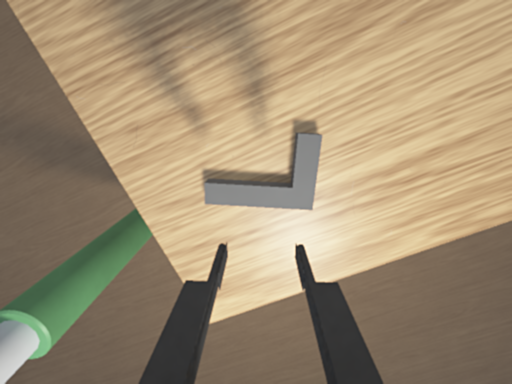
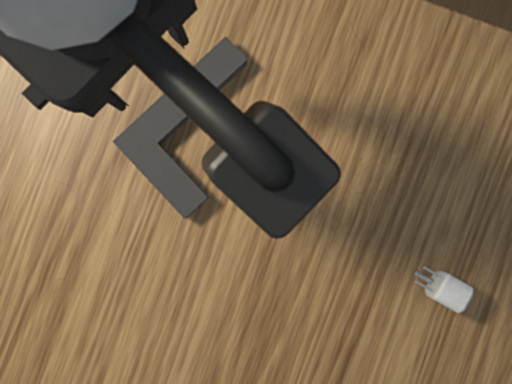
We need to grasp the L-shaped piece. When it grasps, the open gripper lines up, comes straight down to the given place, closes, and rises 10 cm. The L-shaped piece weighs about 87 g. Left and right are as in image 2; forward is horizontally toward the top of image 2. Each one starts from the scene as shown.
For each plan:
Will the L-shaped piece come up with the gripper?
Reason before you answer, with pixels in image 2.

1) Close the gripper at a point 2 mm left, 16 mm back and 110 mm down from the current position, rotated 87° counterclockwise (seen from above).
Open fingertips: [149, 94] and [191, 140]
Their height above the table: 12 mm
Way in: clear.
The fingers overlap it by 9 mm from their tips.
Width at the pads: 24 mm
Once gripped, the pads press on it head-on.
Weight: about 87 g
Center of mass: [178, 127], 14 mm horizontally from the middle of where it's gripped
The pads can hold that.
Answer: Yes

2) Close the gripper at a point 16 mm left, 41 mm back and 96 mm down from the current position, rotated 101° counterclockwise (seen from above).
Open fingertips: [123, 129] and [176, 163]
Their height above the table: 26 mm
Way in: clear.
Between the pads: nothing. They close 5 mm short of it.
Answer: No

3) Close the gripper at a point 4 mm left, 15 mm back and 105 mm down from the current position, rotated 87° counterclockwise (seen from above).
Open fingertips: [145, 92] and [187, 138]
Their height above the table: 16 mm
Way in: clear.
The fingers overlap it by 5 mm from their tips.
Width at the pads: 24 mm
Once gripped, the pads press on it head-on.
Weight: about 87 g
Center of mass: [178, 127], 14 mm horizontally from the middle of where it's gripped
The pads can hold that.
Answer: Yes

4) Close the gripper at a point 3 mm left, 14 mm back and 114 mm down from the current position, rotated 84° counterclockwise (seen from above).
Open fingertips: [149, 92] and [188, 139]
Their height above the table: 8 mm
Way in: clear.
The fingers overlap it by 13 mm from their tips.
Width at the pads: 25 mm
Once gripped, the pads press on it head-on.
Weight: about 87 g
Center of mass: [178, 127], 13 mm horizontally from the middle of where it's gripped
The pads can hold that.
Answer: Yes

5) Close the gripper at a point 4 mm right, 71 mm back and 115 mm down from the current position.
Open fingertips: [157, 207] and [199, 163]
Their height above the table: 6 mm
Way in: clear.
The fingers overlap it by 14 mm from their tips.
Width at the pads: 25 mm
Once gripped, the pads press on it head-on.
Weight: about 87 g
Center of mass: [178, 127], 48 mm horizontally from the middle of where it's gripped
The pads can hold that.
Answer: Yes
